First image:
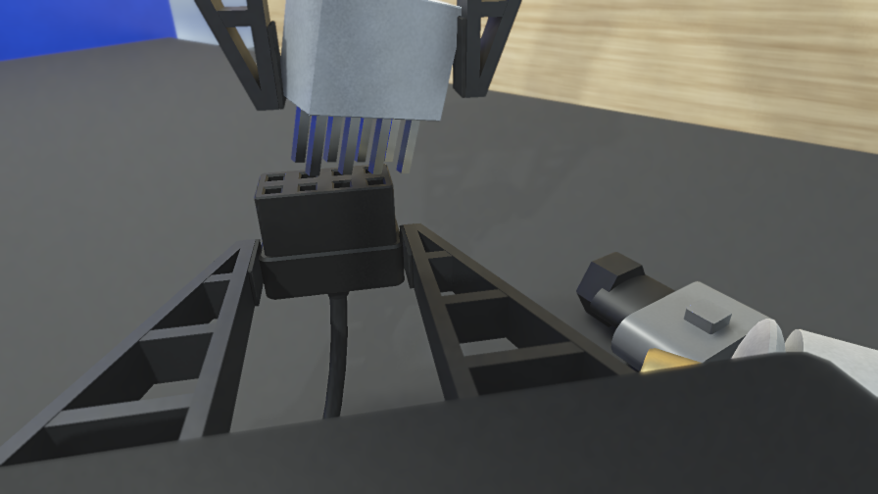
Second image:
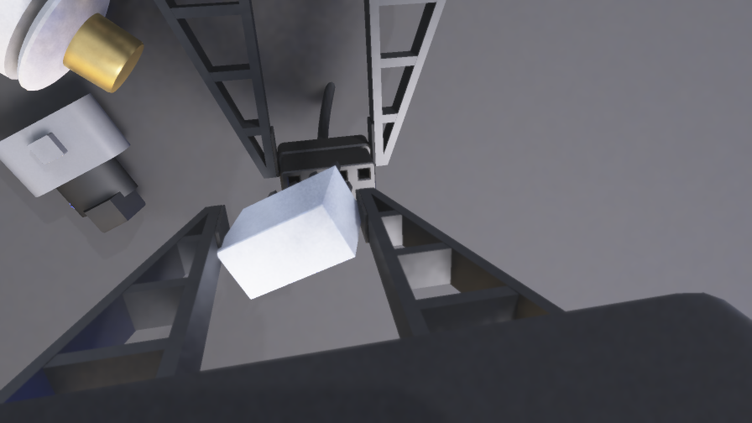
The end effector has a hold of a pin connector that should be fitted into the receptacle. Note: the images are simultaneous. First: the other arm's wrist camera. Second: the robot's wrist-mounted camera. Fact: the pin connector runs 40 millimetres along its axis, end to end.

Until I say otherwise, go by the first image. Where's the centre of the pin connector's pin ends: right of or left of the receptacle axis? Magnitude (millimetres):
Right, 6.8 mm
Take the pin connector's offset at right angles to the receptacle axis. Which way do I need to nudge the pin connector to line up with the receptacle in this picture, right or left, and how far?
Left, 6.8 mm
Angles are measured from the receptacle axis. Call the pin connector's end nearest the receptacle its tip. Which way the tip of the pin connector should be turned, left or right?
It should be turned to the right.
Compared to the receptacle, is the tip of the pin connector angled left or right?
Left.
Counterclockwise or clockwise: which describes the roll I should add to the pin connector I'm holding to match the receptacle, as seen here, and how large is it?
Clockwise, 25°.
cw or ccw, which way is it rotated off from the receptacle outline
ccw
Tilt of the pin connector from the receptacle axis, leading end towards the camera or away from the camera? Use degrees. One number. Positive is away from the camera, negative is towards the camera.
0
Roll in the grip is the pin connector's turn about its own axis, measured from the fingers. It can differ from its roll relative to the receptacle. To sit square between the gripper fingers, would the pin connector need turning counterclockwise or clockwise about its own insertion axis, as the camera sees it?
Clockwise
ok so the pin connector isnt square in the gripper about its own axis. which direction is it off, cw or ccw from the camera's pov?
ccw
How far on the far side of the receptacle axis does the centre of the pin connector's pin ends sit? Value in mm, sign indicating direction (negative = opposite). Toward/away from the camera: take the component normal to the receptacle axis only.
-2.1
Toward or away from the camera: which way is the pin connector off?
Toward the camera
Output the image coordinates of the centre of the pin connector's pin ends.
x=352, y=166
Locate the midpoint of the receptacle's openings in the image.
x=324, y=179
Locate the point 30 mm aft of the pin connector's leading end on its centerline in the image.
x=372, y=35
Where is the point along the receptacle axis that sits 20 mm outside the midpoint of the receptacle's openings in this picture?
x=314, y=96
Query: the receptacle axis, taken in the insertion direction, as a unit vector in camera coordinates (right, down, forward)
[0.02, 0.88, 0.47]
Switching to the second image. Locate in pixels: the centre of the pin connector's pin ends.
x=310, y=189
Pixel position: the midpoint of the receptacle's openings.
x=330, y=188
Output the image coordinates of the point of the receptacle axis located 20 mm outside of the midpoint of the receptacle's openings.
x=336, y=215
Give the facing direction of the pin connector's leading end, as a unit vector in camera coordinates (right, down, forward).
[0.06, -0.45, 0.89]
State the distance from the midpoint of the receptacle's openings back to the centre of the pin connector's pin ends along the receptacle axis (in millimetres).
3.4 mm
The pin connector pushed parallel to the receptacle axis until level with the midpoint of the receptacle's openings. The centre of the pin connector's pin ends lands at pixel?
x=310, y=185
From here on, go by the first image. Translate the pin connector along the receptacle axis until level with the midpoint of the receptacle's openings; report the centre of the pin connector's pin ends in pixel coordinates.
x=353, y=179
